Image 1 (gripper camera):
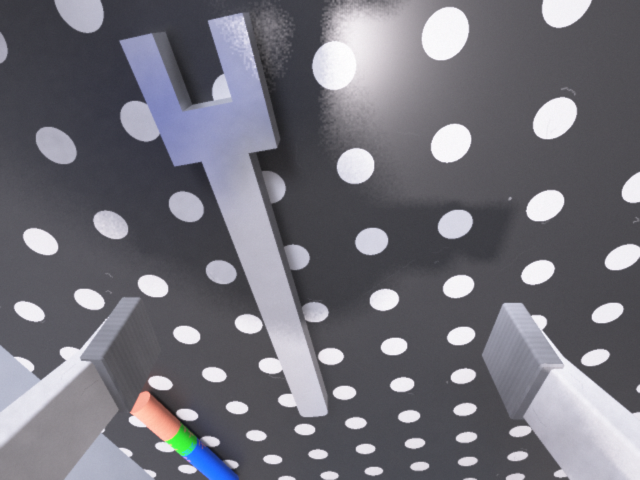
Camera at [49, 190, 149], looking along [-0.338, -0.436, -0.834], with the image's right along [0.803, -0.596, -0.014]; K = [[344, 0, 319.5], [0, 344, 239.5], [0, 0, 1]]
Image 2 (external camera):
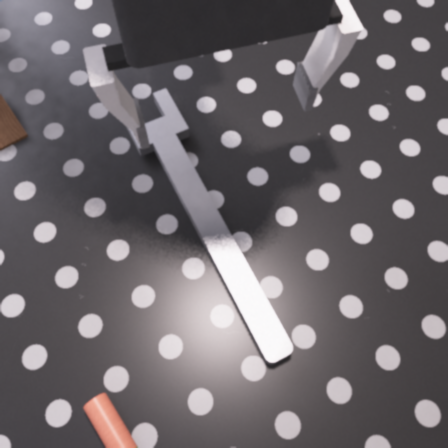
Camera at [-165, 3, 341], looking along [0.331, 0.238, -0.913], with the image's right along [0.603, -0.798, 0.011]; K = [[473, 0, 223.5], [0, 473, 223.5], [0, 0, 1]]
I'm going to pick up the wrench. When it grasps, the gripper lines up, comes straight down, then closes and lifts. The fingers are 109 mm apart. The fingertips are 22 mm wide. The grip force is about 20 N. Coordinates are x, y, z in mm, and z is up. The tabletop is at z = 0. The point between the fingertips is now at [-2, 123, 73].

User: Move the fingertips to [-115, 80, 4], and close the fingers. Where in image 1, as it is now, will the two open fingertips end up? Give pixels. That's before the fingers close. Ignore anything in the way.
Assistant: [138, 353] and [305, 356]

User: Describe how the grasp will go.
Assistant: A finger hits the wrench on the way in.

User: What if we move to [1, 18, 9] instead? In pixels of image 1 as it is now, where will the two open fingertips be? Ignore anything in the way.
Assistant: [338, 341] and [519, 344]

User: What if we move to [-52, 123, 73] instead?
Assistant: [67, 379] and [360, 384]

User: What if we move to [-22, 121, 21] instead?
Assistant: [175, 260] and [407, 264]

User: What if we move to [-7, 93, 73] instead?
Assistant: [210, 376] and [509, 381]
